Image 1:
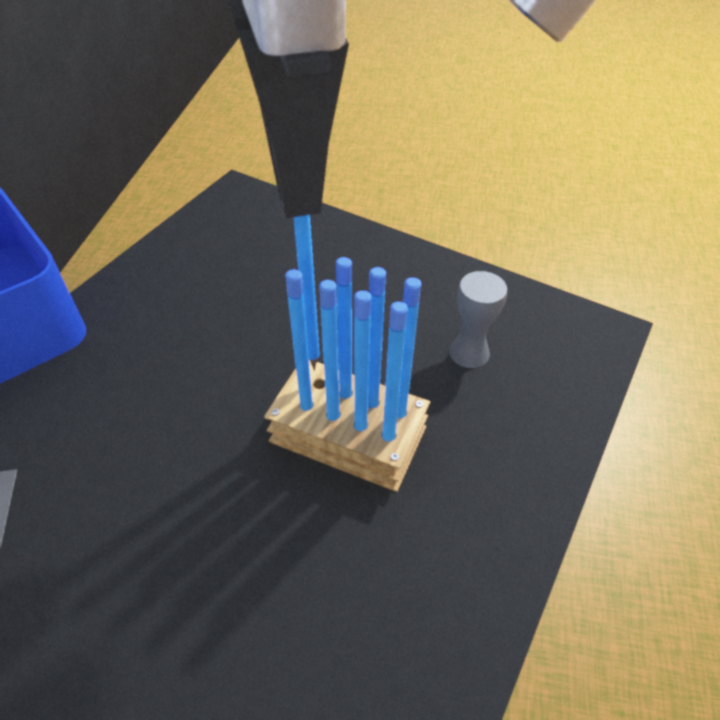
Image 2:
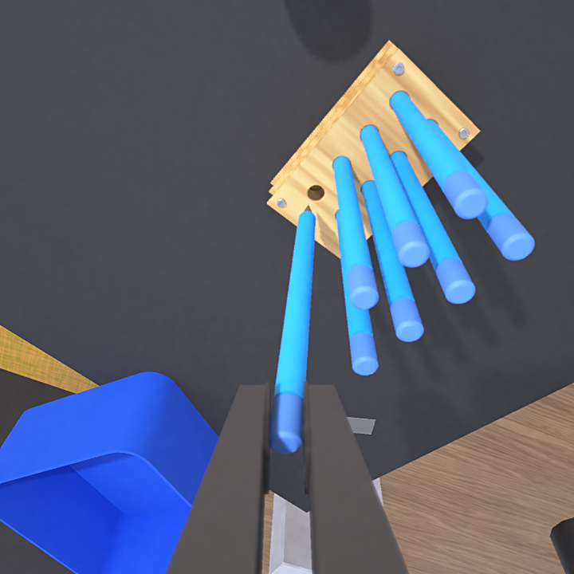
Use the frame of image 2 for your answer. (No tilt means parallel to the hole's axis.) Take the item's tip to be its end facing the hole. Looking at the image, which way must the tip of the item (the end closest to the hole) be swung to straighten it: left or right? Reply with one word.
left

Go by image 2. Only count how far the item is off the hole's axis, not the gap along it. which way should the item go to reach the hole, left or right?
right

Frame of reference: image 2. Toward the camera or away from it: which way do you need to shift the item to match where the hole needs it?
Toward
